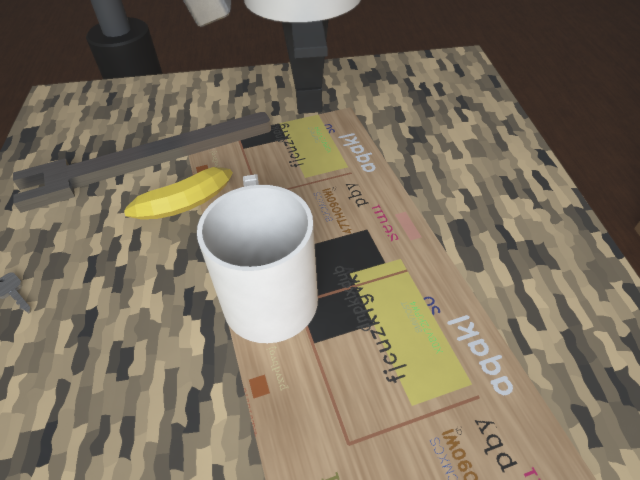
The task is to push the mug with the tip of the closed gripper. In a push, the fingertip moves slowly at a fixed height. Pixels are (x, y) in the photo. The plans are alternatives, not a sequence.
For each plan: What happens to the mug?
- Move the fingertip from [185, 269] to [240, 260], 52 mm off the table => It slides along with almost no turn.
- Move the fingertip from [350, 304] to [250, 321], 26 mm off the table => It slides, and turns clockwise by about 50° (seen from above).
